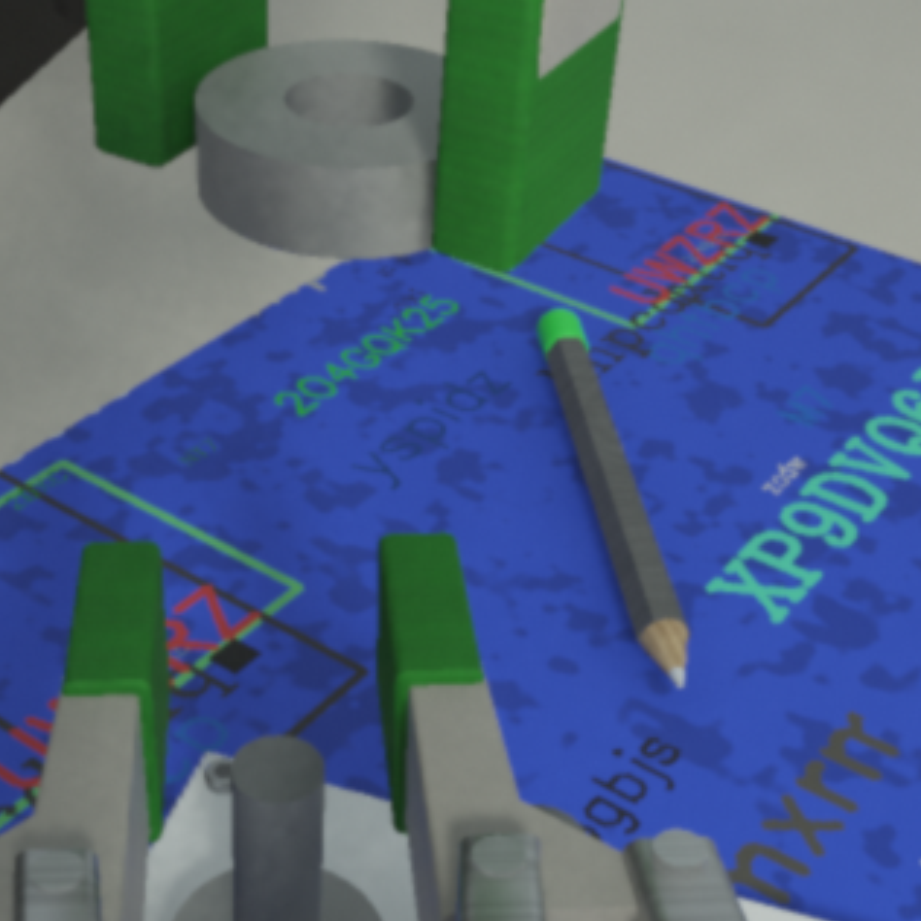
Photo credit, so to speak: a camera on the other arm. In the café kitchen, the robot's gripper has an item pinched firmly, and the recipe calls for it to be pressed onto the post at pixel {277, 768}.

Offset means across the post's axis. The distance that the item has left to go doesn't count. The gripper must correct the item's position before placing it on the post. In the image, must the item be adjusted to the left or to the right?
To the left
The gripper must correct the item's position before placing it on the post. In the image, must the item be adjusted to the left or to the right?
To the left
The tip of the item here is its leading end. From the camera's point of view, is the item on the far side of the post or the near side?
The far side
